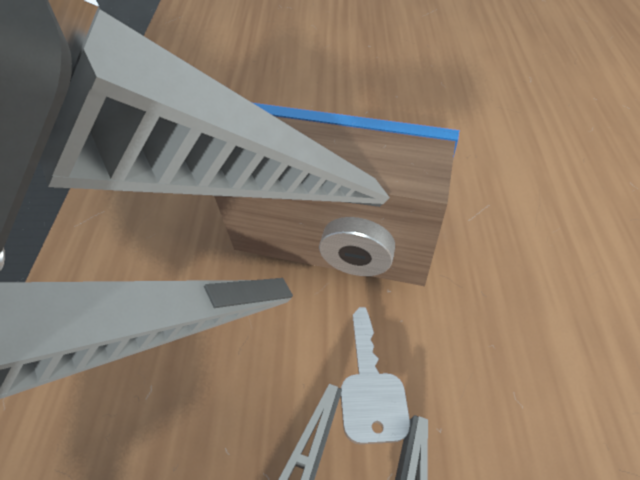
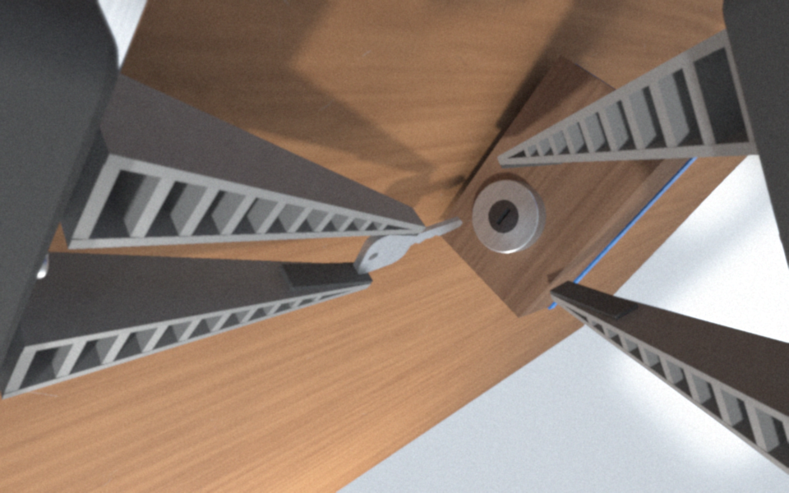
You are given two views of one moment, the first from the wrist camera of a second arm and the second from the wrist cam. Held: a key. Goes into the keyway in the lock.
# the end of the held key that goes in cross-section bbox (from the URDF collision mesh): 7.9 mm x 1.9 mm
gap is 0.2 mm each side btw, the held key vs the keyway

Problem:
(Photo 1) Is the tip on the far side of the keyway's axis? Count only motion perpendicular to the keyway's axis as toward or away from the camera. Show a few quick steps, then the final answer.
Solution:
Photo 1: tip at (362, 308), keyway at (354, 255)
Photo 2: tip at (459, 222), keyway at (503, 216)
Let g be the gap along the axis, d the offset away from photo 1's camera, and s the offset to the right in photo 1
s ≈ 7.7 mm
In photo 1 it looks 18.8 mm out along the axis: 0.84 g + 0.55 d - 0.01 s = 18.8
In photo 2 it looks 2.5 mm across the axis (down is positive): -0.71 d + 0.7 s = 2.5
Solving: g = 19.8 mm, d = 4.1 mm
Answer: yes
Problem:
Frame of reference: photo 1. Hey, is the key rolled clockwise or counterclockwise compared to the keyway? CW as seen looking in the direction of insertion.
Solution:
clockwise
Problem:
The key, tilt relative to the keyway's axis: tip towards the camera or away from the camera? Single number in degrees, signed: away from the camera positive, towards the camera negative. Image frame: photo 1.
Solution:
2
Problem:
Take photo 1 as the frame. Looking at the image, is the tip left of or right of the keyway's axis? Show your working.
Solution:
Tip at (362, 308), keyway at (354, 255)
Gap along the axis ≈ 20.1 mm
Pushed straight in, it lands at (372, 265)
Its miss has a component of 18.9 px right
Scale that way ≈ 2.47 px/mm
Offset = 18.9 / 2.47 = 7.7 mm
Answer: right
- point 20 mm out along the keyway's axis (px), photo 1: (343, 298)
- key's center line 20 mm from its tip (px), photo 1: (368, 358)
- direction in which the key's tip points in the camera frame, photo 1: [-0.07, -0.81, 0.58]
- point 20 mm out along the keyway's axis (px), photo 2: (478, 216)
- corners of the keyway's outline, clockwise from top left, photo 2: (507, 207), (511, 210), (499, 225), (495, 222)
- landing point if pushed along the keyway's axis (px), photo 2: (485, 222)
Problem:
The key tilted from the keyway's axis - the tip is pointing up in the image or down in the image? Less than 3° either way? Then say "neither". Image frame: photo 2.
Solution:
up
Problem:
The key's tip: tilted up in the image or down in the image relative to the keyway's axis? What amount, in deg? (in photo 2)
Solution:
13° up
